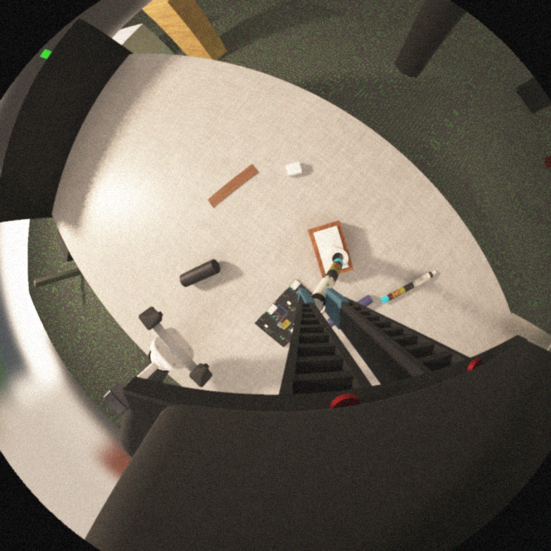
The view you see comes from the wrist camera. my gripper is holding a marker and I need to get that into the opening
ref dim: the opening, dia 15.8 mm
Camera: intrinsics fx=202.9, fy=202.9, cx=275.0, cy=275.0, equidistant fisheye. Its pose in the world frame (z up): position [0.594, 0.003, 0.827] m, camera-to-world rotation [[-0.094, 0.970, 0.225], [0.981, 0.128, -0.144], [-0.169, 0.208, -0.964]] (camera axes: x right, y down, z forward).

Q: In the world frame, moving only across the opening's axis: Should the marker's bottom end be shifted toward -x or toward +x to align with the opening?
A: -x
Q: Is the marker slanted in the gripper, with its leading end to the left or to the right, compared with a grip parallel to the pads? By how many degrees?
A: Right, 25°
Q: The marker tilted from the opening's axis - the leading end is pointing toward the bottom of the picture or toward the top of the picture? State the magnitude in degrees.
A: Up, 7°
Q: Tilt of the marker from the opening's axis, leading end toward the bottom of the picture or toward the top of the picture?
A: Up
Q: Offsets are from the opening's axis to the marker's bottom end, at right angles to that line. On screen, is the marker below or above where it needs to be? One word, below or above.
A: below
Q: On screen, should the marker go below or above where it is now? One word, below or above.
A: above
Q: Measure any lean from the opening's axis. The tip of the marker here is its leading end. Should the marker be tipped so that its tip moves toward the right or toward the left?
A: Its tip should move toward the left.
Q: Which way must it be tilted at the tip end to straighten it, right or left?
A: left
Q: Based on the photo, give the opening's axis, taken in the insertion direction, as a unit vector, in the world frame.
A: [0.00, 0.00, -1.00]
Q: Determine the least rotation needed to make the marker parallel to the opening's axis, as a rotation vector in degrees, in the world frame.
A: [-15, -8, 0]
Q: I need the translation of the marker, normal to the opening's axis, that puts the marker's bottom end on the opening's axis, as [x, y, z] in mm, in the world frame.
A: [-4.1, -0.4, 0.0]
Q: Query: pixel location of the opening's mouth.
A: (338, 258)
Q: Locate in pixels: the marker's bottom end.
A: (338, 263)
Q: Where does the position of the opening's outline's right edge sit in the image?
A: (344, 259)
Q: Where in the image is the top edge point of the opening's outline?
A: (338, 252)
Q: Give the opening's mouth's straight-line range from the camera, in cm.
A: 25.3 cm
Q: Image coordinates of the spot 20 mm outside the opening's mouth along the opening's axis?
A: (340, 261)
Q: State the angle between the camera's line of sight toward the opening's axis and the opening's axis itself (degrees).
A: 11°
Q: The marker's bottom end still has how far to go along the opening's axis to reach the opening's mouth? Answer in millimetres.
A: Hard to tell when looking along the axis: about 0 to 13 mm. A side view would help.
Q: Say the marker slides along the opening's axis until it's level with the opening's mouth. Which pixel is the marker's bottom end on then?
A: (338, 262)
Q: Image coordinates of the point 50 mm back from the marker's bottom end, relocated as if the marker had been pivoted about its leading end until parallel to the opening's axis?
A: (345, 270)
